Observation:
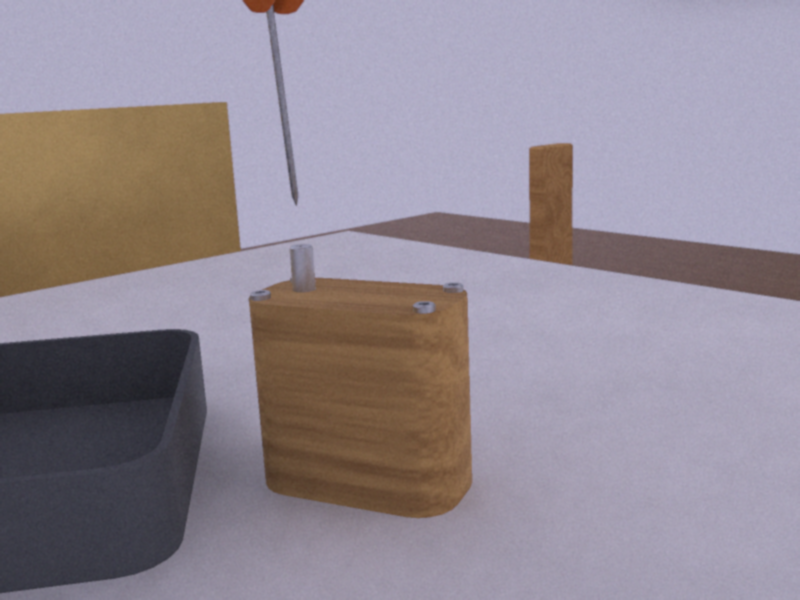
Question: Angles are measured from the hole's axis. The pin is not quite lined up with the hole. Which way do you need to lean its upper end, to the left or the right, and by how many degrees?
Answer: To the right, 3°
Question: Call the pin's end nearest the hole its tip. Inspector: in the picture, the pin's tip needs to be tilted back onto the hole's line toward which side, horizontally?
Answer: Left
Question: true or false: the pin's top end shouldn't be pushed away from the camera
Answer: false
